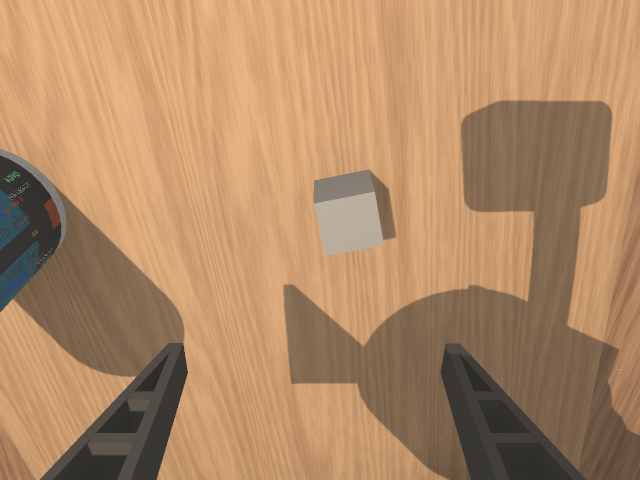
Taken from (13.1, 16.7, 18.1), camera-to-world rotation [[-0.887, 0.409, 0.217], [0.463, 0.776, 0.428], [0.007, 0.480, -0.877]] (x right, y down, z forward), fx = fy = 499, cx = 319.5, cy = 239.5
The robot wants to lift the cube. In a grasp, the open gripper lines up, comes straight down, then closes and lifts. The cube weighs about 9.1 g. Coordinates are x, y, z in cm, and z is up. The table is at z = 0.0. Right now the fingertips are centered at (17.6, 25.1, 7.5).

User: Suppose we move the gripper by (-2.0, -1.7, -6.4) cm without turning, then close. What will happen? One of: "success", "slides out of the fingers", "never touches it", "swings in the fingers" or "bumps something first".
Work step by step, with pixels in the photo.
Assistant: Open fingertips: (245, 187) and (439, 188)
Their height above the table: 1.1 cm
Way in: clear.
The fingers overlap it by 1.0 cm from their tips.
Width at the pads: 2.2 cm
Once gripped, the pads press on it about 5° from head-on.
Weight: about 9.1 g
Center of mass: (347, 211), 0.9 cm horizontally from the middle of where it's gripped
The pads can hold that.
Answer: success
